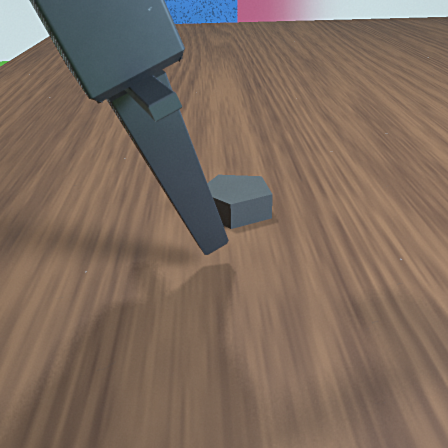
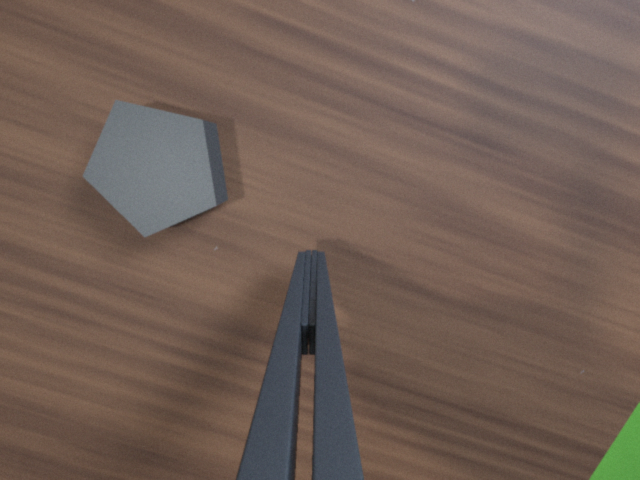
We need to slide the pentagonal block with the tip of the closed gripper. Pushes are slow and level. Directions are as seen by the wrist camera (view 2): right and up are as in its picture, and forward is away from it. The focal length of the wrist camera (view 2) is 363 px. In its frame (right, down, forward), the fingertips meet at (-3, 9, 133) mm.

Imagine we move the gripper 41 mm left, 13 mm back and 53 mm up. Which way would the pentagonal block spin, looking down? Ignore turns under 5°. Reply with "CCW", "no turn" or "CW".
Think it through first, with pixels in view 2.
The push goes from (311, 264) to (188, 107).
In view 2, it goes mostly up.
The center of mass is at (162, 168).
The push's line passes right of the center of mass.
Pushing up, right of the center of mass, turns it counterclockwise.
Answer: CCW

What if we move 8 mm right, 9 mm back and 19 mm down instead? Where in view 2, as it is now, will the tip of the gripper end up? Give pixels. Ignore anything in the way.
(335, 322)

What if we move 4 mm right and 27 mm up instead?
(323, 189)
